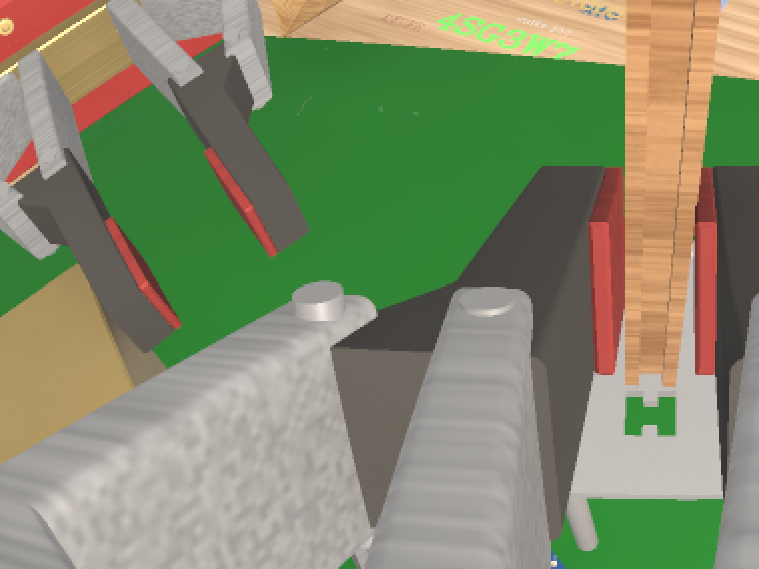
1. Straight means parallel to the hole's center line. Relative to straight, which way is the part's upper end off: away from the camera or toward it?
Its upper end is off toward the camera.
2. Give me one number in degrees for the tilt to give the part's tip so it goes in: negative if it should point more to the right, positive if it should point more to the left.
-3°
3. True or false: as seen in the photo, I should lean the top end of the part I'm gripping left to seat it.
True
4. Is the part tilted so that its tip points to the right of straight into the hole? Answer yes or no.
no
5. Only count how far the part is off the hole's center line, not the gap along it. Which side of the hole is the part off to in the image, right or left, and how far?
Right, 0.8 mm
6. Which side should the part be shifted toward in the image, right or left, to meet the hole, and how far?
Left, 0.8 mm
